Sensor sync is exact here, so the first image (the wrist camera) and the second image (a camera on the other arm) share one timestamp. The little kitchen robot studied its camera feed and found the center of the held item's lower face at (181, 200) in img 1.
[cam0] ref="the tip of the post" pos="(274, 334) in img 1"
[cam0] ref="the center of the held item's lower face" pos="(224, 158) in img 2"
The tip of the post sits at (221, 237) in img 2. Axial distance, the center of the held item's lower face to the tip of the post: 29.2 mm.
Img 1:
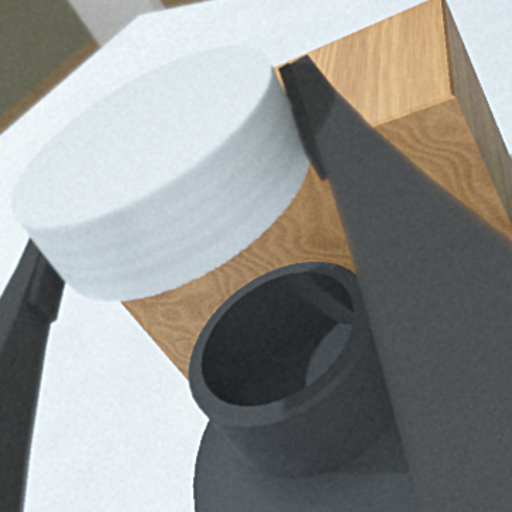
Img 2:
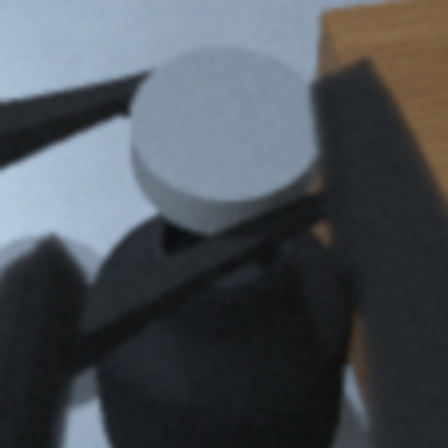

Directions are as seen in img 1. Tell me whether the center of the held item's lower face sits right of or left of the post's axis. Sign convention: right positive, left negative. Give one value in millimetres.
+0.6
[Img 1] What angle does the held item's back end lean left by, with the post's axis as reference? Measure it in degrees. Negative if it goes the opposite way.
-3
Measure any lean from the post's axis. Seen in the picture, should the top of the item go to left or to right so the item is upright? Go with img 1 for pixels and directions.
left
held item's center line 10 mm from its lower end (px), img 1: (147, 145)
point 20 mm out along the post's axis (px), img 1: (211, 248)
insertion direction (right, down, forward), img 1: [0.52, 0.72, 0.46]
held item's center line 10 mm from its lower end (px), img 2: (226, 129)
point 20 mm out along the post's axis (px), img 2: (221, 184)
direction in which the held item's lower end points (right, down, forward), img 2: [-0.04, 0.49, 0.87]
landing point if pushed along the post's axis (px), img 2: (224, 238)
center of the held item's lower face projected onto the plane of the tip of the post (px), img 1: (276, 330)
